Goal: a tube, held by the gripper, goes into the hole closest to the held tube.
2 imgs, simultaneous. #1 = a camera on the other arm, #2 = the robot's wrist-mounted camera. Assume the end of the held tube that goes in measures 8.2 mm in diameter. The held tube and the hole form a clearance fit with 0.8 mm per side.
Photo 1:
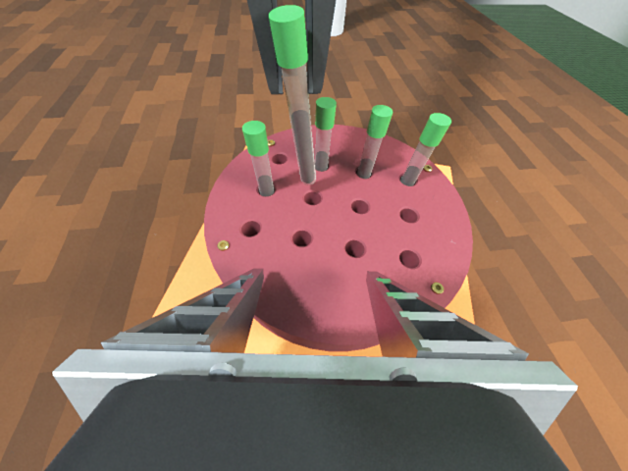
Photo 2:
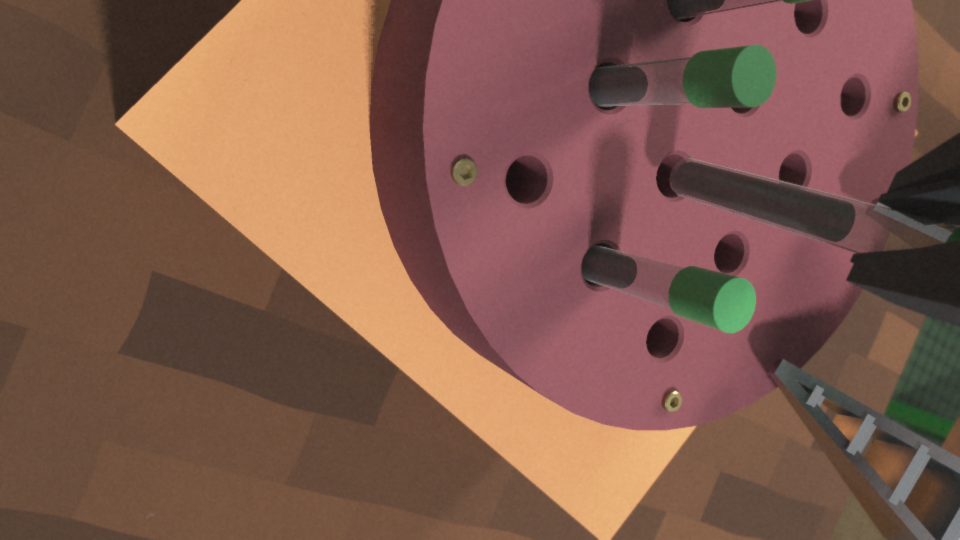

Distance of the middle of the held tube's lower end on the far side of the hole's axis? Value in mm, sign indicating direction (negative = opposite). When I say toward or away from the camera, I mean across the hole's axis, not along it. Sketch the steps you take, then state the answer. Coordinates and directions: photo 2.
Photo 2: leading end at (683, 176), hole at (675, 176)
Photo 1: leading end at (308, 179), hole at (312, 197)
Let g be the gap along the axis, d the offset away from photo 2's camera, and s the offset downward in photo 2
s ≈ -0.2 mm
In photo 2 it looks 1.5 mm out along the axis: 0.66 g + 0.75 d = 1.5
In photo 1 it looks 9.3 mm out along the axis: 0.65 g - 0.66 d - 0.38 s = 9.3
Solving: g = 8.6 mm, d = -5.5 mm
Answer: -5.5

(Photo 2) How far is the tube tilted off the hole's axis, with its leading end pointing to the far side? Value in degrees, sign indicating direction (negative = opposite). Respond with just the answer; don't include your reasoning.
-1

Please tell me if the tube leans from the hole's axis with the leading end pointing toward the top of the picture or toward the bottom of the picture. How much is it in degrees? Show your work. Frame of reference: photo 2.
Leading end at (683, 176)
50 mm back along its center line: (907, 241)
If it were straight, that would be at (913, 199)
The difference has a component of 42.6 px toward the bottom of the picture
At about 6.69 px/mm, that's 42.6 / 6.69 = 6.4 mm
Its rear end leans asin(6.4 / 50) = 7° that way, so its leading end points toward the top of the picture
Answer: up, 7 degrees
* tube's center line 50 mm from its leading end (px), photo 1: (295, 85)
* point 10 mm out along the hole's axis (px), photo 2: (707, 179)
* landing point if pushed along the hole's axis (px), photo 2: (656, 173)
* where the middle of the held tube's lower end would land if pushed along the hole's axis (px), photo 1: (308, 190)

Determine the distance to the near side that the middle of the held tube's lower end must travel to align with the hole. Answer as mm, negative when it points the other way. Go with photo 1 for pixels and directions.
5.0

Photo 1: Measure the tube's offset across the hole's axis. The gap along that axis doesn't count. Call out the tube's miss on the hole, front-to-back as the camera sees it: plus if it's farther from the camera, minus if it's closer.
+5.0 mm

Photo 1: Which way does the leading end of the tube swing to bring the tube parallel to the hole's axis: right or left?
left

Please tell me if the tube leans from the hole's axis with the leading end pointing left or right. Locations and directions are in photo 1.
right
